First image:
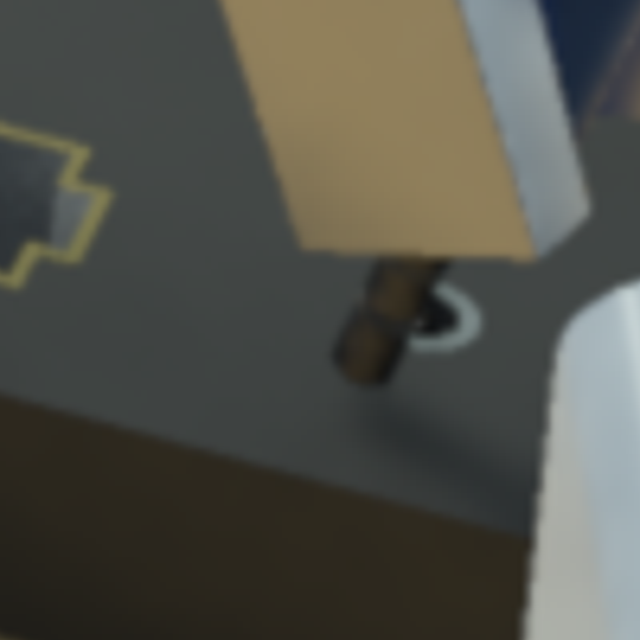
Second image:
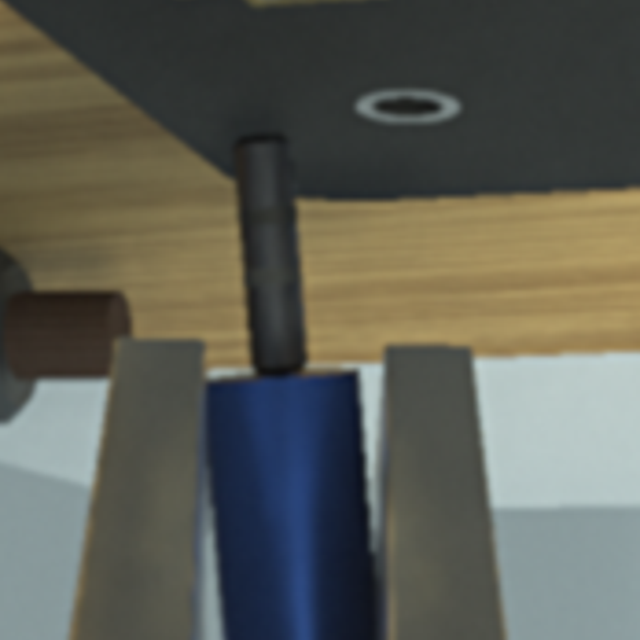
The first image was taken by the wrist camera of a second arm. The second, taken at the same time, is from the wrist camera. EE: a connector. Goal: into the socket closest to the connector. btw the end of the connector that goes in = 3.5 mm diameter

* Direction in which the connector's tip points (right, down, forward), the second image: [-0.07, -0.99, -0.13]
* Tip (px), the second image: [261, 135]
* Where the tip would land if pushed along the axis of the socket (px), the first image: [354, 397]
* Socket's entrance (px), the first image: [422, 315]
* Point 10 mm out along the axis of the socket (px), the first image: [449, 163]
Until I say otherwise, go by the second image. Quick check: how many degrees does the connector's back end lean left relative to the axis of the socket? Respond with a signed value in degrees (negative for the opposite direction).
-5
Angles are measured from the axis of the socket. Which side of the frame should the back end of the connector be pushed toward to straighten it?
Left
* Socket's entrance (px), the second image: [407, 106]
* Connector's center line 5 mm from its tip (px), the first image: [394, 300]
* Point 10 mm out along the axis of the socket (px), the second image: [405, 274]
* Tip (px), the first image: [359, 371]
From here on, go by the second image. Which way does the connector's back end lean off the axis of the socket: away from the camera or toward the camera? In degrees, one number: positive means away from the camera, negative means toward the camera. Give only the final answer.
12
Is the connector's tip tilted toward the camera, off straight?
Yes.
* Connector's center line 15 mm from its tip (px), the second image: [281, 390]
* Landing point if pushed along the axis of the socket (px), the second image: [262, 106]
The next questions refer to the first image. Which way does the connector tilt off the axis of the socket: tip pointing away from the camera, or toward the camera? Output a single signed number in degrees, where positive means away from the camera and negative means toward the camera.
0
